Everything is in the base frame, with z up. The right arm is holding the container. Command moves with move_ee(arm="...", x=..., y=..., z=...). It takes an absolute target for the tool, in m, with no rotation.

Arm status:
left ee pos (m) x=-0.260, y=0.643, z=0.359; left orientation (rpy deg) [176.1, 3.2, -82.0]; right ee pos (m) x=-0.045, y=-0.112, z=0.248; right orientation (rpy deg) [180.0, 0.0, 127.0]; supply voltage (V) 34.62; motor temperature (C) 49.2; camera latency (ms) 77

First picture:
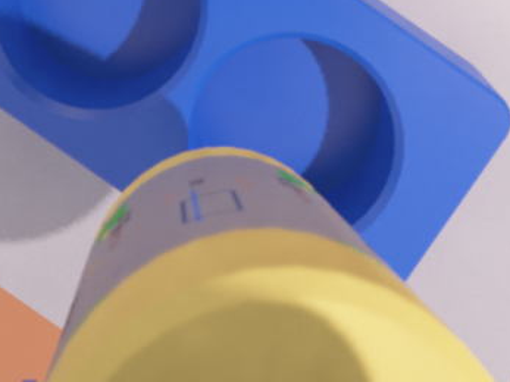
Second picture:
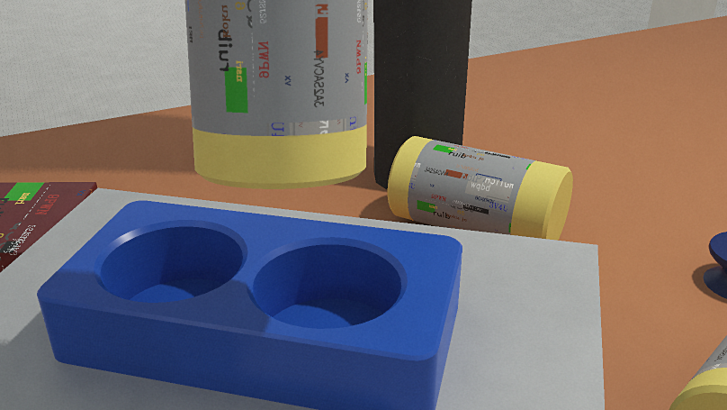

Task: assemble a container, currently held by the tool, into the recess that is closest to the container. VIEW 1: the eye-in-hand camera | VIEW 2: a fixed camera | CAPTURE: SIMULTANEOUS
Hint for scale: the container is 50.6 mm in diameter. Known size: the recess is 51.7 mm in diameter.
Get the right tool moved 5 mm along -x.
move_ee(arm="right", x=-0.050, y=-0.112, z=0.248)

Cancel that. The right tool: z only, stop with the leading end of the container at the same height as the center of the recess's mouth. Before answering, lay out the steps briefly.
Now at x=-0.045, y=-0.112, z=0.248
Move by x=0.000, y=0.000, z=-0.048
x: -0.045 + 0.000 = -0.045
y: -0.112 + 0.000 = -0.112
z: 0.248 - 0.048 = 0.200
Final answer: move_ee(arm="right", x=-0.045, y=-0.112, z=0.200)
